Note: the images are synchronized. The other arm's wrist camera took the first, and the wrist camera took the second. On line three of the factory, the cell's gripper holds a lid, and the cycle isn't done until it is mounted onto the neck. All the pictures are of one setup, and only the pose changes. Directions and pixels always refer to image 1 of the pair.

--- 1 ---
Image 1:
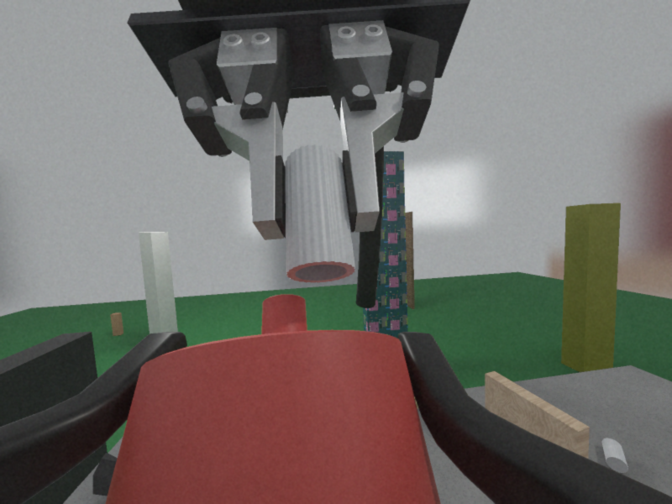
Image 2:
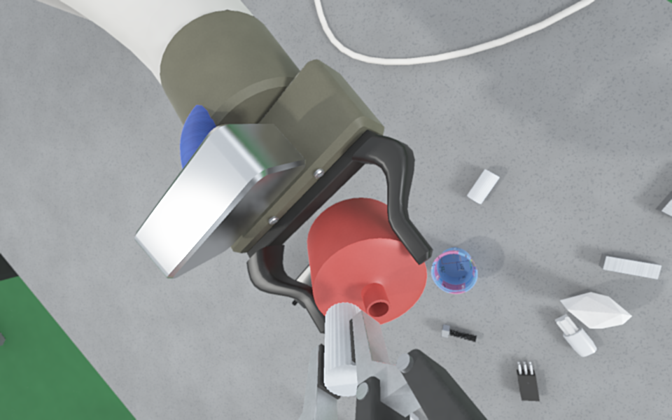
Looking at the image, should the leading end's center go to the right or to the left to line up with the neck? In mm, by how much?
9.0 mm left

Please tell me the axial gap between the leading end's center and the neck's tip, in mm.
1.6

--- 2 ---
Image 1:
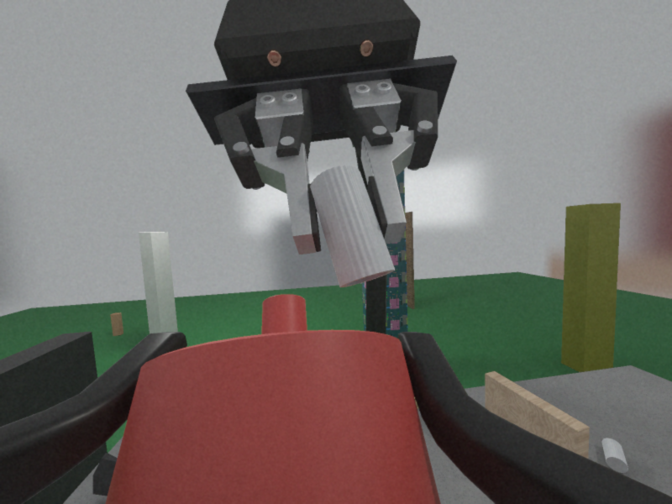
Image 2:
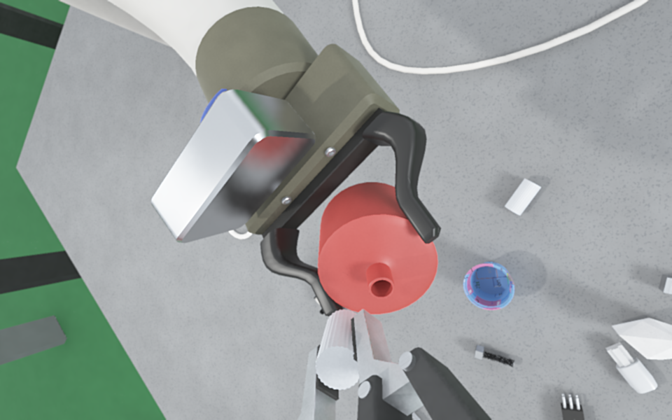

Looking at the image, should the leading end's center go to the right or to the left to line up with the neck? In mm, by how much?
22.1 mm left

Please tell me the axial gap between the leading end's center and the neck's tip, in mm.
3.6

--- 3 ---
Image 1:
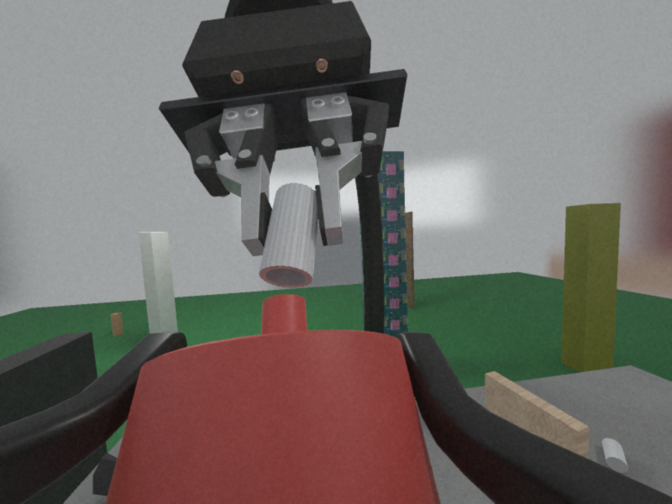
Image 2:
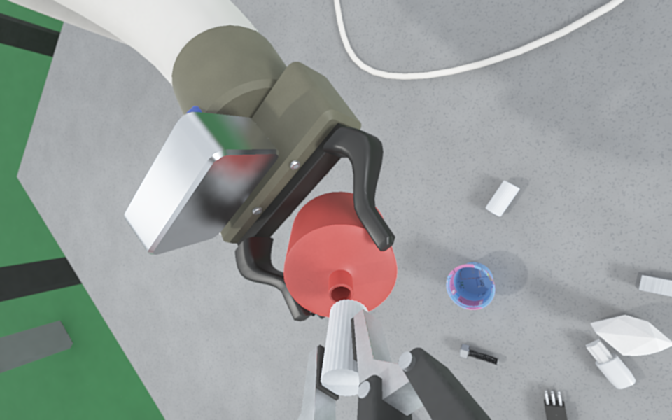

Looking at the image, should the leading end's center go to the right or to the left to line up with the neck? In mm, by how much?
0.6 mm left

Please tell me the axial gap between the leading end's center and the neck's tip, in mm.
8.7
